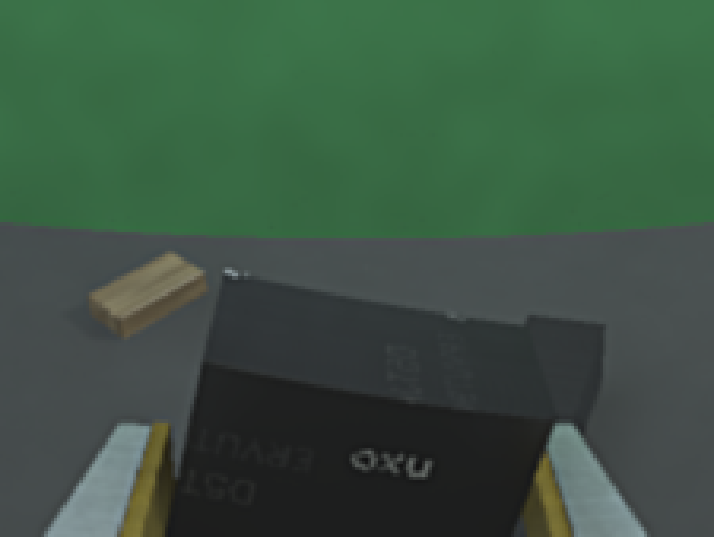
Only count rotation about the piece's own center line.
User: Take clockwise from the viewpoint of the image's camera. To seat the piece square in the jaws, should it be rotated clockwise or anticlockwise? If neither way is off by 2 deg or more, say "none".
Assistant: Anticlockwise
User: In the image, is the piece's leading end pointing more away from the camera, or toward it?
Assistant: Away
